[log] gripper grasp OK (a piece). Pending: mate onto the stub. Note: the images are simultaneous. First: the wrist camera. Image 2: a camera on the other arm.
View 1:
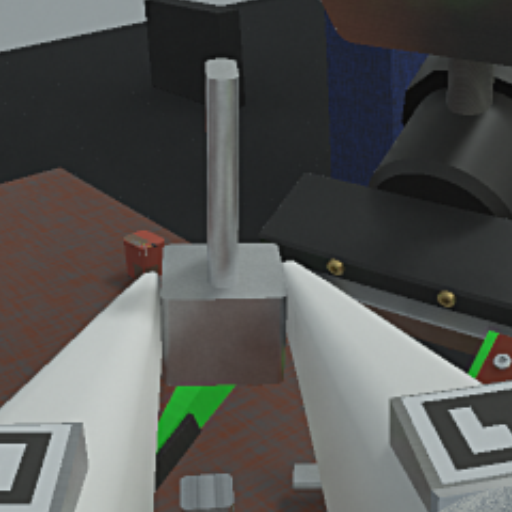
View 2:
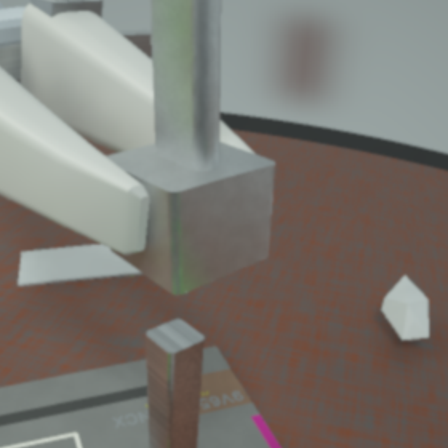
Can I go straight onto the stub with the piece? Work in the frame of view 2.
No. Tilt the piece's upper end 3° right and 2° farther from the camera, pivoting on its lower end. Move the piece 2 mm left and 11 mm farther from the camera. Then slide it straight on.
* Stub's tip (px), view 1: [206, 491]
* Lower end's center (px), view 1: [221, 354]
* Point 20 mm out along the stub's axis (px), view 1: [199, 413]
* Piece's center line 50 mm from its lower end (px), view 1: [221, 108]
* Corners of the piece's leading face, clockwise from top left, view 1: [165, 325], [274, 323], [284, 384], [162, 387]
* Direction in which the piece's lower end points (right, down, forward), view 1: [0.02, 0.97, 0.24]
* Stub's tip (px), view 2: [175, 335]
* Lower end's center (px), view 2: [188, 252]
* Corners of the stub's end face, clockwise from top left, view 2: [143, 332], [179, 317], [206, 338], [170, 354]
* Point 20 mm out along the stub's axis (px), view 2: [177, 258]
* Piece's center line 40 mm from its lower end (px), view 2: [184, 37]
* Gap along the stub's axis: 27 mm
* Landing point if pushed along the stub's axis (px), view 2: [183, 364]
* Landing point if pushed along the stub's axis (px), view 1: [229, 459]

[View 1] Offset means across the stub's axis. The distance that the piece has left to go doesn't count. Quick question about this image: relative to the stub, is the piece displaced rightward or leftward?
It's displaced rightward.

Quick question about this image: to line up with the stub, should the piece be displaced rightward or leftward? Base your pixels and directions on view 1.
It should be displaced leftward.
